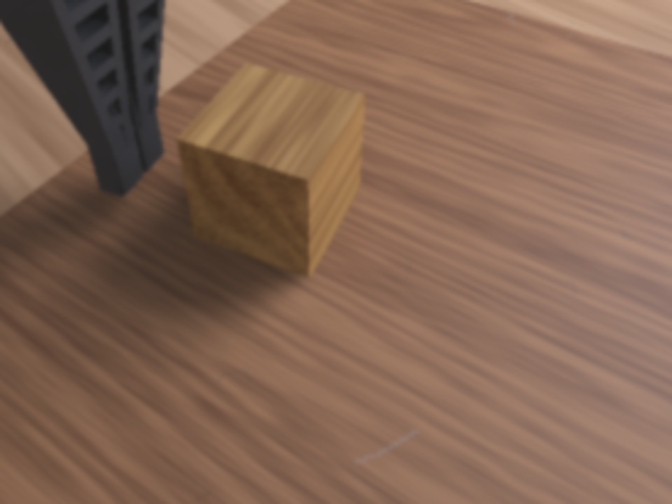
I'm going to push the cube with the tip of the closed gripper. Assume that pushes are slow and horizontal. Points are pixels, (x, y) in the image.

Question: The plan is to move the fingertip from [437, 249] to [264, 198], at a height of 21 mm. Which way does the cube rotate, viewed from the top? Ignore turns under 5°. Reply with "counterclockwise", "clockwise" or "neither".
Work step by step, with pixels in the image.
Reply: In the image, it goes mostly left.
The center of mass is at [276, 166]. Projected to the push's height, it's at [275, 151].
The push's line passes below the center of mass.
Pushing left, below the center of mass, turns it clockwise.
Answer: clockwise
